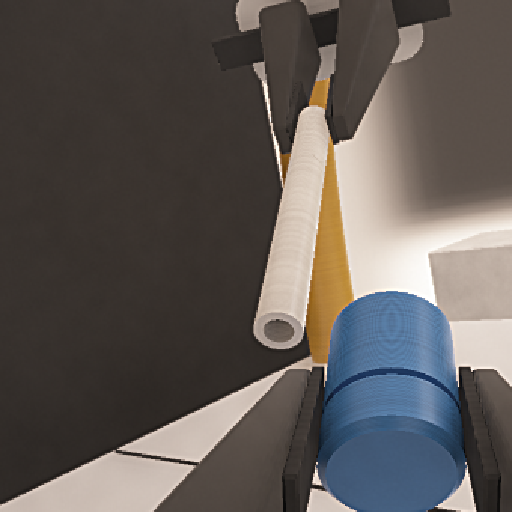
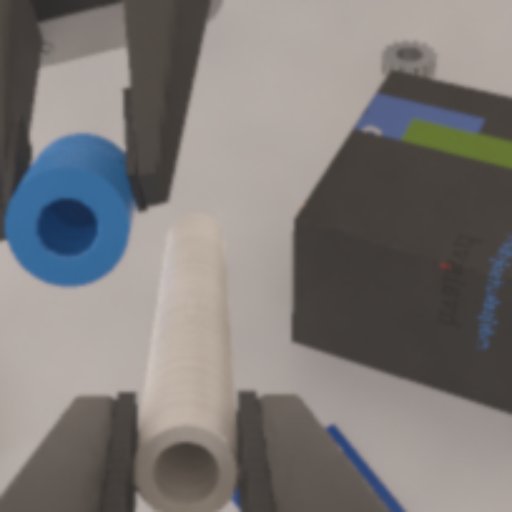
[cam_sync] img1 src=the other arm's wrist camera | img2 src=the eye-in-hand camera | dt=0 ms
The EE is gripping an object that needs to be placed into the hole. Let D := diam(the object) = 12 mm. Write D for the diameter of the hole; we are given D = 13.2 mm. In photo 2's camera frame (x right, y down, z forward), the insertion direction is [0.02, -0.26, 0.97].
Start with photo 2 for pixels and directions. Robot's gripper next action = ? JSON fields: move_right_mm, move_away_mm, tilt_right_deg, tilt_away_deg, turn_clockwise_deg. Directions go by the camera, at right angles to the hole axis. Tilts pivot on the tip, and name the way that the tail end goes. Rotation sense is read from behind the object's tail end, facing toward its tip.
{"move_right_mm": -27.2, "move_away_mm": 5.9, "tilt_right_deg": 1, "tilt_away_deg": 3, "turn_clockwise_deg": 0}
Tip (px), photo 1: (278, 331)
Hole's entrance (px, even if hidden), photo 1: (391, 340)
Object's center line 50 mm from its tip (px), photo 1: (298, 217)
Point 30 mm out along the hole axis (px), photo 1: (391, 266)
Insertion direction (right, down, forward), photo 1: [0.00, 0.57, -0.82]
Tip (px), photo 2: (196, 241)
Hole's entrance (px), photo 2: (67, 228)
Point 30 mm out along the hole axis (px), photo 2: (50, 271)
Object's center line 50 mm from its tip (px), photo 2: (193, 310)
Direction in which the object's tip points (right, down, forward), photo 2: [0.02, -0.20, 0.98]
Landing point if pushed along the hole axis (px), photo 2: (196, 226)
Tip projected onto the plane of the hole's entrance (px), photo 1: (272, 361)
